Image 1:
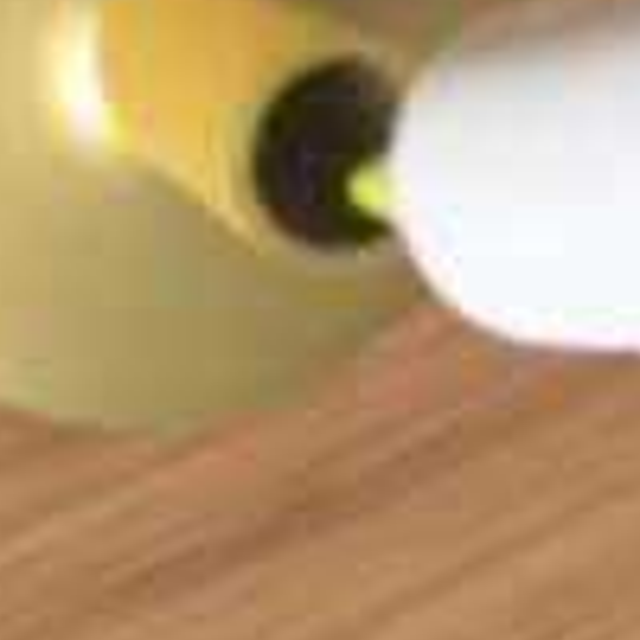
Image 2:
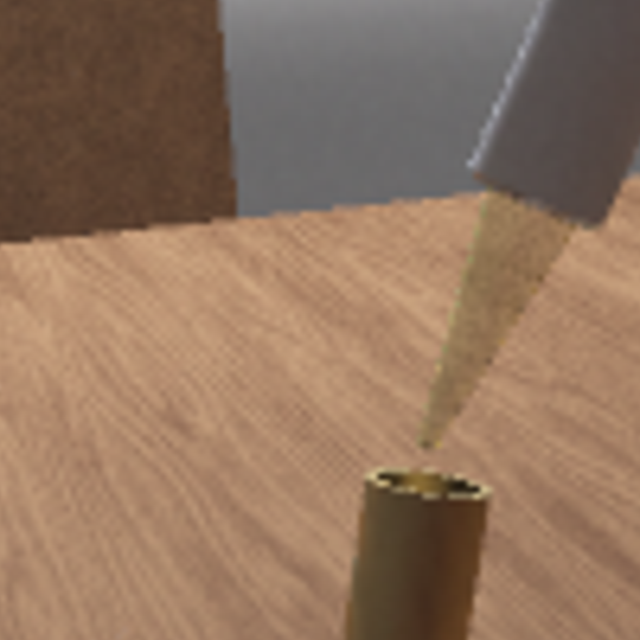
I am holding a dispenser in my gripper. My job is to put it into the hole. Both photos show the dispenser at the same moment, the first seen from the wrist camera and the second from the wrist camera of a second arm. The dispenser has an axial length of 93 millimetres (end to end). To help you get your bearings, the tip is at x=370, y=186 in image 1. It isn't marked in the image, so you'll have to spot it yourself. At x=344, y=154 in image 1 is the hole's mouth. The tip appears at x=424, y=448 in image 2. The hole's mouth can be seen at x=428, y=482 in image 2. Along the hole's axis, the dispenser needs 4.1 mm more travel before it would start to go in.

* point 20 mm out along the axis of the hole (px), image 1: x=469, y=234
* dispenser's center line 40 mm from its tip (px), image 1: x=611, y=164
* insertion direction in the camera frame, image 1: [-0.32, -0.07, 0.94]
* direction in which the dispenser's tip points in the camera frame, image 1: [-0.25, 0.19, 0.95]
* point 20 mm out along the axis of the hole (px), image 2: x=453, y=316
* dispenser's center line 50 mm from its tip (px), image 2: x=600, y=52
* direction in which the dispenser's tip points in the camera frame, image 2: [-0.40, 0.89, 0.20]
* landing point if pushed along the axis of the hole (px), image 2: x=419, y=481
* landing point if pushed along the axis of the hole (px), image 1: x=346, y=171
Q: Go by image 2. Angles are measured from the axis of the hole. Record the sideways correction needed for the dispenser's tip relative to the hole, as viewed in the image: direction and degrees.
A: Right, 15°
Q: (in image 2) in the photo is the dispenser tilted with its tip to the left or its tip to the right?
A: left
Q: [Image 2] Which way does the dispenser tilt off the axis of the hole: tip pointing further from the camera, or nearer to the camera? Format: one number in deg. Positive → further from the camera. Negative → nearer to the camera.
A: -2
